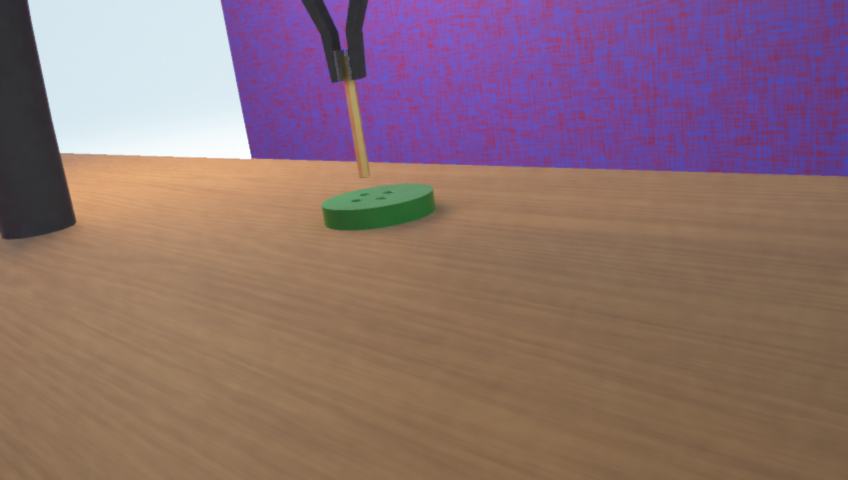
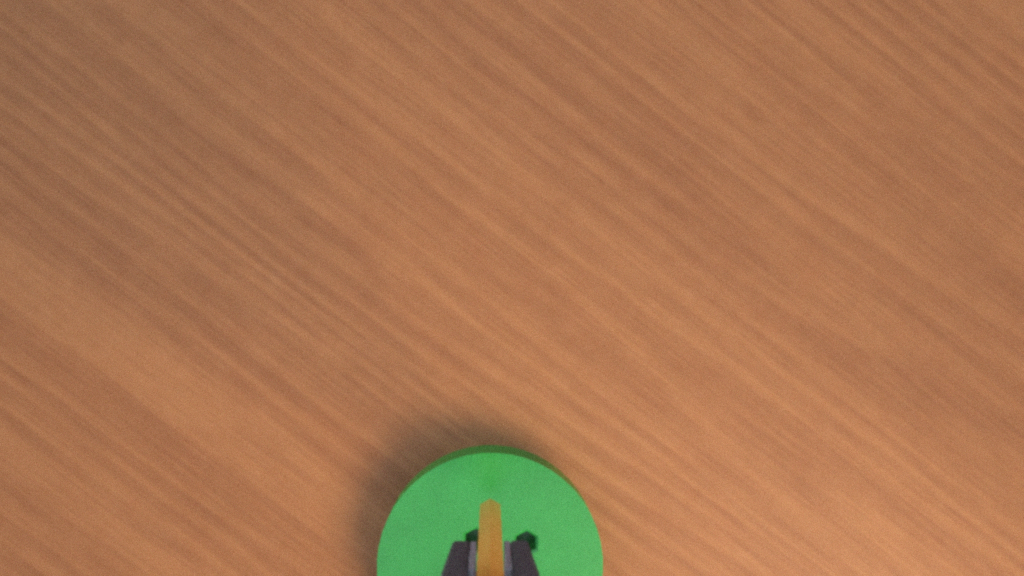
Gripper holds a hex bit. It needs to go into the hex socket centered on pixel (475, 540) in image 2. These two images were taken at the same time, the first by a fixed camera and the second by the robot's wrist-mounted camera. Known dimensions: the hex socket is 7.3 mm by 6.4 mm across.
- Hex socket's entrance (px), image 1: (381, 198)
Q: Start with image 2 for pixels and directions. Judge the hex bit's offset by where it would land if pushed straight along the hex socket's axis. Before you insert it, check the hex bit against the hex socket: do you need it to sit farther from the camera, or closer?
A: Farther
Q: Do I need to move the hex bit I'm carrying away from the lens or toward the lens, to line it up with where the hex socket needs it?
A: I need to move it away from the lens.
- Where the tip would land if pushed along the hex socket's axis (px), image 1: (369, 203)
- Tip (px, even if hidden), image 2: (490, 509)
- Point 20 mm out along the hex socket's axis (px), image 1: (376, 166)
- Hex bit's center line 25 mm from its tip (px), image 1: (358, 136)
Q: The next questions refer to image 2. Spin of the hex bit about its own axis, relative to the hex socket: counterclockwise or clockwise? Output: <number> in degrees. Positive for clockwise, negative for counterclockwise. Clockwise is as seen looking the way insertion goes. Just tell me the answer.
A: -3
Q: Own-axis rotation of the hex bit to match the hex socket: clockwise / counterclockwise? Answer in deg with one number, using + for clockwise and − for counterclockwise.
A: 3
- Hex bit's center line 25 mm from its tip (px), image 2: (490, 536)
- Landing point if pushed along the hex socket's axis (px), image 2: (490, 495)
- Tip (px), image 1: (364, 177)
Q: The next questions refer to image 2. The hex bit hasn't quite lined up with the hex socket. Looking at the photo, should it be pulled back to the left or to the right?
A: It should be pulled back to the left.
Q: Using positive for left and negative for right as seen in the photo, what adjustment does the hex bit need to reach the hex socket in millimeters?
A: +4 mm
